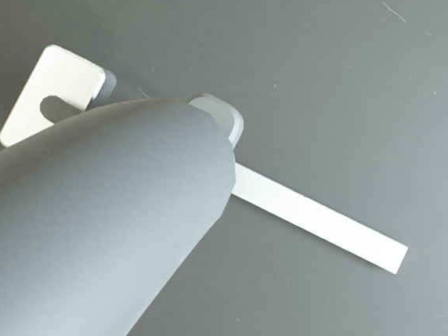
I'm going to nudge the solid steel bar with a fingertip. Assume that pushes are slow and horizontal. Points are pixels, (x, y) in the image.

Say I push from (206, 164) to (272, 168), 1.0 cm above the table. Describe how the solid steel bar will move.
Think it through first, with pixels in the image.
In the image, it goes mostly right.
The center of mass is at (314, 216).
The push's line passes above the center of mass.
Pushing right, above the center of mass, turns it clockwise.
Answer: It slides, and turns clockwise by about 10° (seen from above).
